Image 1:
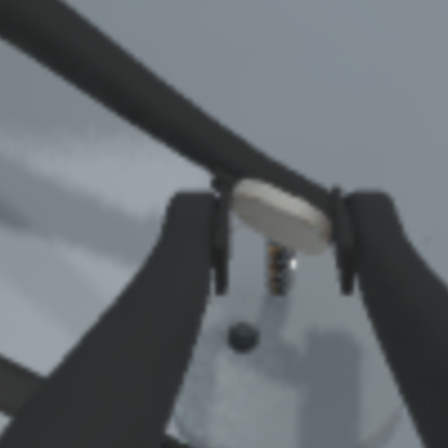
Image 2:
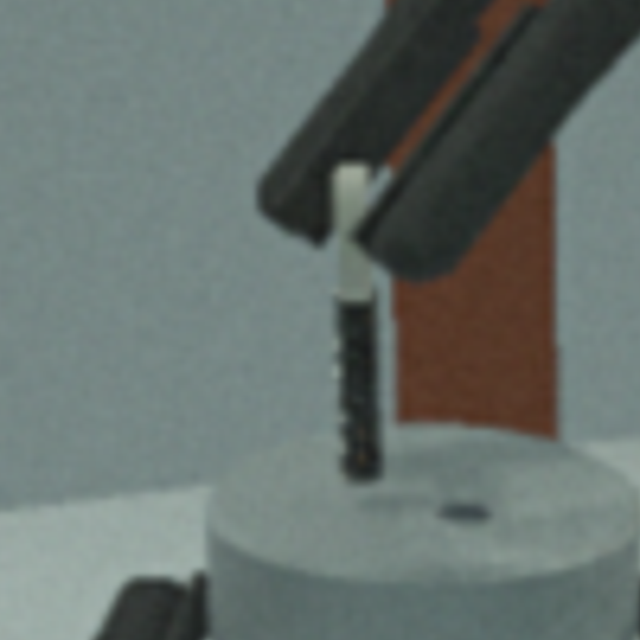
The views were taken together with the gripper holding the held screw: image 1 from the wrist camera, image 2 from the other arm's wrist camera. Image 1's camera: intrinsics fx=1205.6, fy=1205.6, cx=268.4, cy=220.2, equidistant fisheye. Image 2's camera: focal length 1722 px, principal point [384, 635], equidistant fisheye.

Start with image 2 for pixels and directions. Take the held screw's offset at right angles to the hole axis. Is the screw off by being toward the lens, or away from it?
Away from the lens, 1.1 mm.
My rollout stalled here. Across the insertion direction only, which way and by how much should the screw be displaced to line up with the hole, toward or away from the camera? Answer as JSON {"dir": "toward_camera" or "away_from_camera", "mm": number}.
{"dir": "toward_camera", "mm": 1.1}
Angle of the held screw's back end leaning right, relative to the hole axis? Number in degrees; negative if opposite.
-1
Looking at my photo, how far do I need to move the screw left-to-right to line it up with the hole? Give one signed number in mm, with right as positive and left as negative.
+8.8 mm
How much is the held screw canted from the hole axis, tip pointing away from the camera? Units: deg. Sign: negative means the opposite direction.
1
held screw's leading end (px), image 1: [279, 284]
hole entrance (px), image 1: [242, 337]
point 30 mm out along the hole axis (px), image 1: [239, 256]
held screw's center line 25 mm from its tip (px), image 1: [282, 205]
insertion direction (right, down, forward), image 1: [-0.01, 0.41, 0.91]
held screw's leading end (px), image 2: [361, 477]
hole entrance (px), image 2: [464, 511]
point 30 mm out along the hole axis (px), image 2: [471, 159]
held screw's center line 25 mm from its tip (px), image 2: [353, 187]
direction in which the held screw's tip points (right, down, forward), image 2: [0.02, 0.90, 0.43]
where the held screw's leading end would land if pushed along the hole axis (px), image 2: [361, 506]
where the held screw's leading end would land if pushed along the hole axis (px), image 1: [279, 290]
